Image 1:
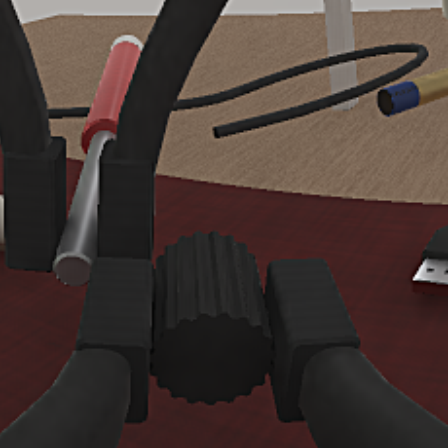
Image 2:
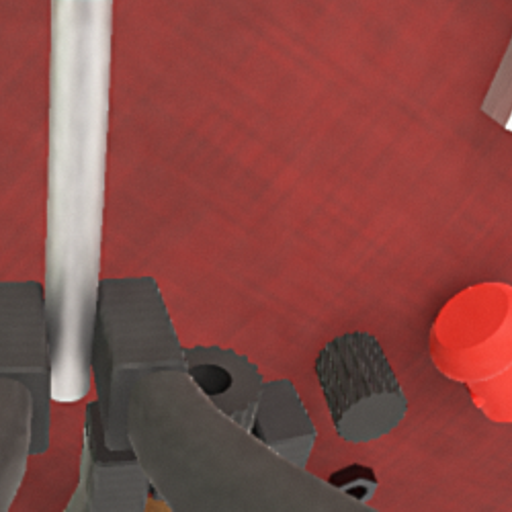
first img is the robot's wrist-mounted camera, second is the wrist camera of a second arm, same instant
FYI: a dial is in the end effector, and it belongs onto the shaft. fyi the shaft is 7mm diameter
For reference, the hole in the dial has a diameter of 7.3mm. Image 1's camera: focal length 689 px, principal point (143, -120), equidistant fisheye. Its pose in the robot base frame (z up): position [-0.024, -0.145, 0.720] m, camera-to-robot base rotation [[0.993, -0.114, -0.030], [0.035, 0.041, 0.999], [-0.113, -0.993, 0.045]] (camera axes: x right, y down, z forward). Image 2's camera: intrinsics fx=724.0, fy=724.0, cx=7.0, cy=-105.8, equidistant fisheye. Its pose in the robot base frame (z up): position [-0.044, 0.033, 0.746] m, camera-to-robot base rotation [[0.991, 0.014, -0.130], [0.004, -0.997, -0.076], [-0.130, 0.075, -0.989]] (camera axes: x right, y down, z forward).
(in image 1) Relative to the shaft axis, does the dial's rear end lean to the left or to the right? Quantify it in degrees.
0.5° left
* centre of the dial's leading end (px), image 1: (205, 274)
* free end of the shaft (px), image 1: (73, 271)
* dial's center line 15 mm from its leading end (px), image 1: (209, 326)
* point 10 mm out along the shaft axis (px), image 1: (65, 303)
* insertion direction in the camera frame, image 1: [0.03, 0.02, 1.00]
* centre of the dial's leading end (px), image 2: (208, 379)
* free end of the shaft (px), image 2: (65, 387)
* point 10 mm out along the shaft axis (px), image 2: (62, 430)
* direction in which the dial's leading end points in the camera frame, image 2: [0.01, -0.99, -0.10]
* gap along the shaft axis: 0 mm
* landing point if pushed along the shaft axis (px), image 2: (208, 378)
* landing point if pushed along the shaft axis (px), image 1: (205, 273)
